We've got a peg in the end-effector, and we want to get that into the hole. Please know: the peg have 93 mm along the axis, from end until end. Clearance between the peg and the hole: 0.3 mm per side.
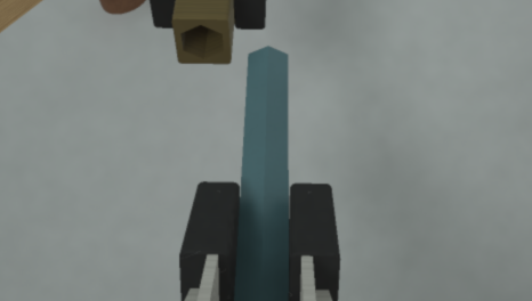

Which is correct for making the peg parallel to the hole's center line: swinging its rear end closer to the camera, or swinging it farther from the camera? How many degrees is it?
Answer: 0.0 degrees
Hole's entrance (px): [202, 42]
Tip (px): [268, 62]
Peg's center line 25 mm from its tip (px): [266, 124]
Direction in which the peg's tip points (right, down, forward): [-0.01, -0.74, 0.67]
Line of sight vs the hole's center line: 44.0 degrees
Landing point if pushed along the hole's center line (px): [268, 47]
